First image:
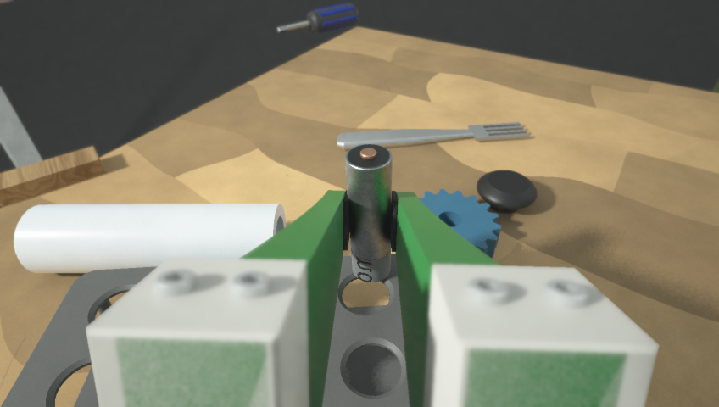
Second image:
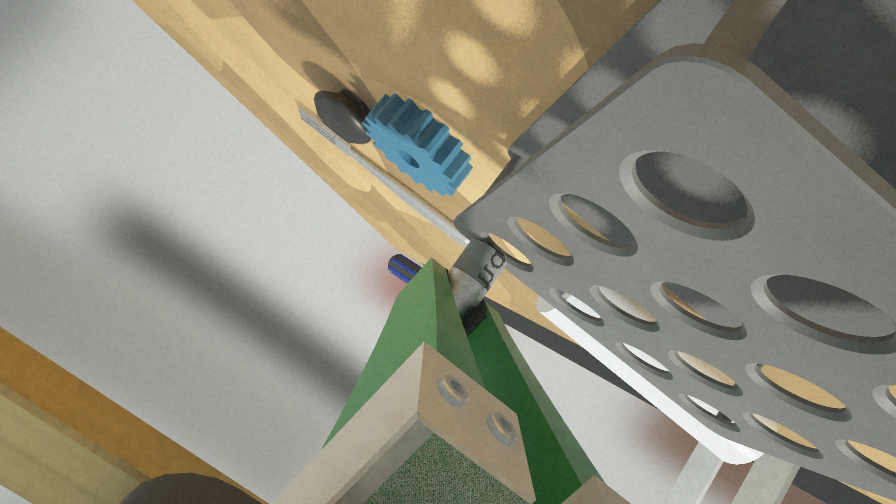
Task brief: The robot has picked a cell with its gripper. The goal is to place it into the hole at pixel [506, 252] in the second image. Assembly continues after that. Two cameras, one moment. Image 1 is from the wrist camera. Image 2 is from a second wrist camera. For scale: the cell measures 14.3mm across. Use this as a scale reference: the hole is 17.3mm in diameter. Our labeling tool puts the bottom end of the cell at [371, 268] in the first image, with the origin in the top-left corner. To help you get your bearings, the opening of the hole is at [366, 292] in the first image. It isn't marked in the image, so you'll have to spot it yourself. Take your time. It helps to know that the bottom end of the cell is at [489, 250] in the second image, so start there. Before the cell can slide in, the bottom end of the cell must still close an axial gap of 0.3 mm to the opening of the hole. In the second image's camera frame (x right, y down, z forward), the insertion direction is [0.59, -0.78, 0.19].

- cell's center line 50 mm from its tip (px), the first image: [368, 155]
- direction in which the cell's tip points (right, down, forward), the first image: [0.04, 0.78, 0.63]
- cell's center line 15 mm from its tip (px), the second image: [464, 287]
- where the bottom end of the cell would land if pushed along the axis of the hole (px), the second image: [490, 250]
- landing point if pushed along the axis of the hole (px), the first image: [371, 269]
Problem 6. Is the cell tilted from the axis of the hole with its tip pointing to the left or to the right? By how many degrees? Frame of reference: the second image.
left, 1.2°
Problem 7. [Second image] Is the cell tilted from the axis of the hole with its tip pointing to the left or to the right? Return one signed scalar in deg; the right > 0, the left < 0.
-1.2
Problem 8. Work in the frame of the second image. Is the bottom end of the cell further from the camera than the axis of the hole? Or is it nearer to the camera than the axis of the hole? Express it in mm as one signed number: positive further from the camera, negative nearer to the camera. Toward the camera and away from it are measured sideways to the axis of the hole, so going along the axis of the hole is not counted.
+10.1
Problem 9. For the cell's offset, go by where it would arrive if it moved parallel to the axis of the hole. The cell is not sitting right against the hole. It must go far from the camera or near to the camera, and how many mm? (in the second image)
Near to the camera, by 10.1 mm.
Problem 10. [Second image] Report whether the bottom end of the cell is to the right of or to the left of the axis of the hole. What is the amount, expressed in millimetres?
left, 4.7 mm
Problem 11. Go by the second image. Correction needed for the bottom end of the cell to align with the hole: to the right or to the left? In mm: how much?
right, 4.7 mm
